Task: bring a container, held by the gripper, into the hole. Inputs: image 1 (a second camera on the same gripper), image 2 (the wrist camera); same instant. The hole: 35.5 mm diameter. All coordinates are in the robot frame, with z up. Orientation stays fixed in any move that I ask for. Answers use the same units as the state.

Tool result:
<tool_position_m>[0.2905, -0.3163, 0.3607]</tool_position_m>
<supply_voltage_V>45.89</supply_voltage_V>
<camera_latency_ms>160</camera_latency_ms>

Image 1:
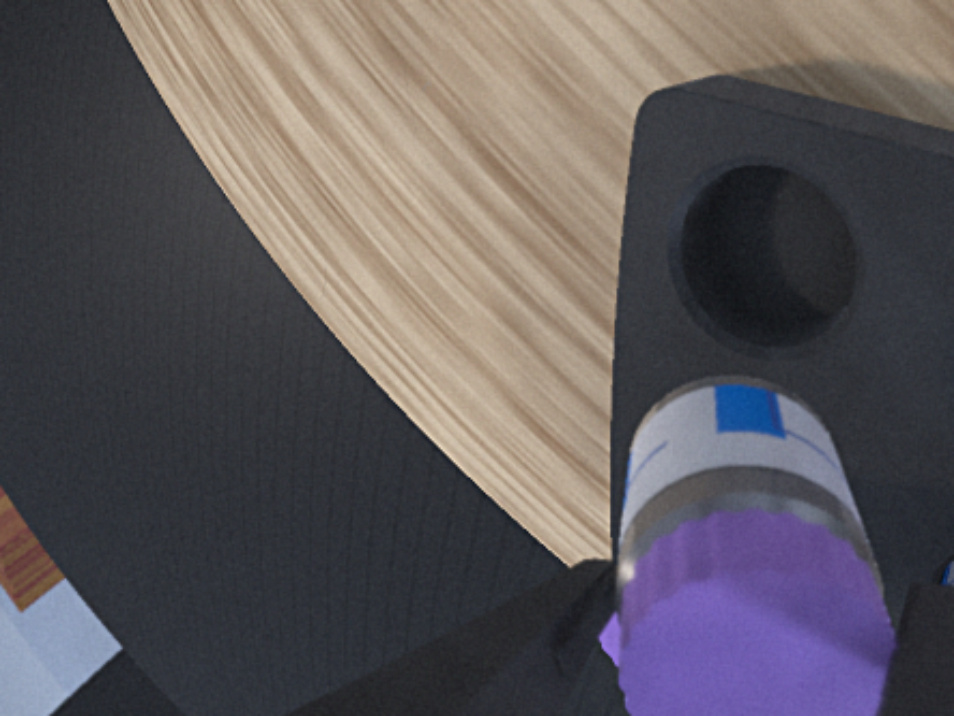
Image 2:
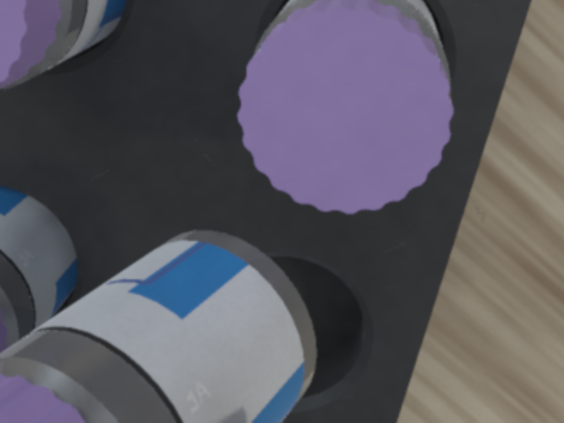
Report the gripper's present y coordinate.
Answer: -0.3163

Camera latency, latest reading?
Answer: 160 ms

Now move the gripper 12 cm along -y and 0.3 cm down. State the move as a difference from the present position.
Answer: [0.0000, -0.1200, -0.0030]
